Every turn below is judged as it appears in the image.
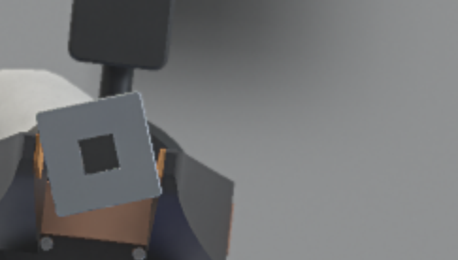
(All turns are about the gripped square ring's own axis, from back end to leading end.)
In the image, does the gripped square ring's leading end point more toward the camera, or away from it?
toward

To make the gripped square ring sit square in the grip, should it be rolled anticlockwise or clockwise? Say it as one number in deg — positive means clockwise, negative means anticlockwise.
18.8
